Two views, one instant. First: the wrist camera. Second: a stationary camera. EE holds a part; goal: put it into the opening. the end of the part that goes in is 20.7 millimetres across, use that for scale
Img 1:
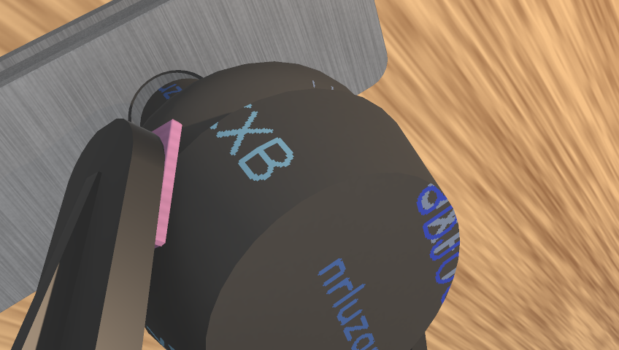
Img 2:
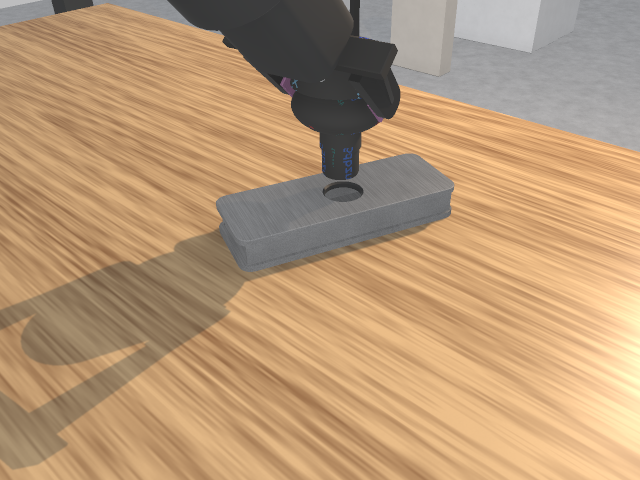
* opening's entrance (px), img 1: [175, 115]
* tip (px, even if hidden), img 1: [184, 119]
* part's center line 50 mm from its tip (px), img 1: [282, 232]
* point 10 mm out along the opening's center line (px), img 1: [188, 130]
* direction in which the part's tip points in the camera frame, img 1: [-0.49, -0.44, 0.75]
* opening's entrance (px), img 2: [343, 191]
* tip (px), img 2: [340, 171]
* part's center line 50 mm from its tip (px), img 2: [340, 85]
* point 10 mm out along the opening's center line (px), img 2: [343, 175]
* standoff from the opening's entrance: 10.8 mm
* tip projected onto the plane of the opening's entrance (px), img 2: [340, 188]
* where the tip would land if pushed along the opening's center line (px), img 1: [169, 103]
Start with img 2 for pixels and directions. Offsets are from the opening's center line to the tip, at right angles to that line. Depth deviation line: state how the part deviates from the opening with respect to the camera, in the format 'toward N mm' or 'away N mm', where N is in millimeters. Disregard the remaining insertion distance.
away 3.3 mm
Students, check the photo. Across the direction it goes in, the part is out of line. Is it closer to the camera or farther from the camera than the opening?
Farther
